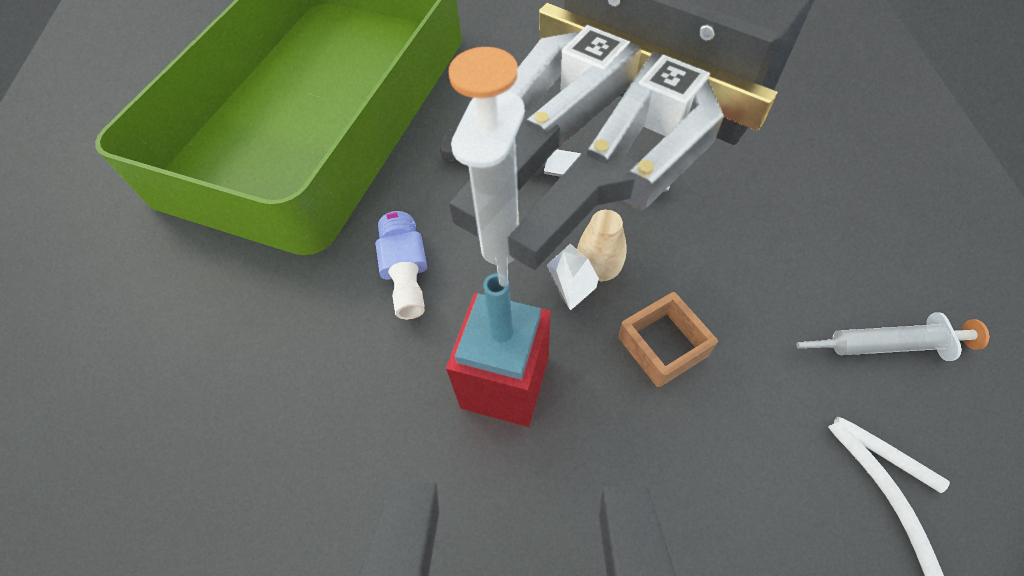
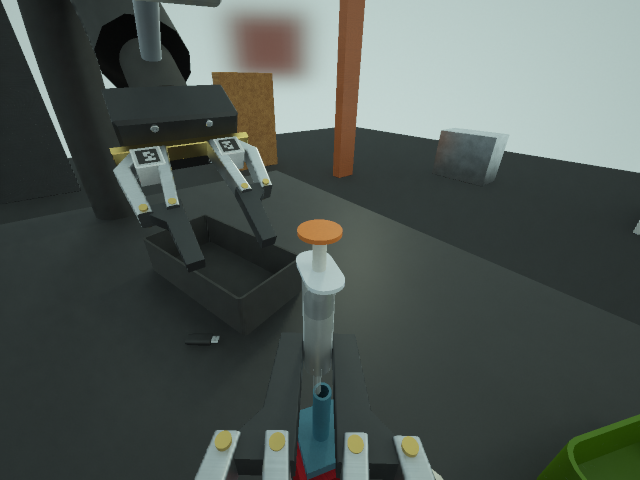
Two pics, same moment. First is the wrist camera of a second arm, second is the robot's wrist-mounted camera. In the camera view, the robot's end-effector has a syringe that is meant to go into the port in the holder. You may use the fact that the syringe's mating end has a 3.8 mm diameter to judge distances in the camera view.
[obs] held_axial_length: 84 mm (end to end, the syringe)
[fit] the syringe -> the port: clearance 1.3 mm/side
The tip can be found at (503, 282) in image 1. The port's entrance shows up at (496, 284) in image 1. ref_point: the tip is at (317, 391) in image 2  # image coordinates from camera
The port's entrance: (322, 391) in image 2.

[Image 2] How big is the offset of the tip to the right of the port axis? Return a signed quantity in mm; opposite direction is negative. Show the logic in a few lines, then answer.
Tip at (317, 391), port at (322, 391)
Gap along the axis ≈ 1.8 mm
Pushed straight in, it lands at (317, 393)
Its miss has a component of 5.1 px left
Scale that way ≈ 2.15 px/mm
Offset = 5.1 / 2.15 = 2.4 mm
Answer: -2.4

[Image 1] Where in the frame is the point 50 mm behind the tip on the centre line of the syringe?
(494, 181)

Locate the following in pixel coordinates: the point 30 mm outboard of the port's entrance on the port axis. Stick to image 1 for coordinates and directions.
(489, 231)

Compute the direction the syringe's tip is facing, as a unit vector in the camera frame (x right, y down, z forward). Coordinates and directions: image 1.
[0.04, 0.51, 0.86]

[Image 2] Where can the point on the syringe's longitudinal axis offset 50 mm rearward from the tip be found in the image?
(318, 310)

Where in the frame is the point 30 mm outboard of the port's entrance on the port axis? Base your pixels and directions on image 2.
(323, 347)

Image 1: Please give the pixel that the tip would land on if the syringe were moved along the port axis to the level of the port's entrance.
(504, 285)

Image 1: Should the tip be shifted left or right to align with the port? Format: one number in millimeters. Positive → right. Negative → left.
-2.6

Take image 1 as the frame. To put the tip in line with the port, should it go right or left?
left
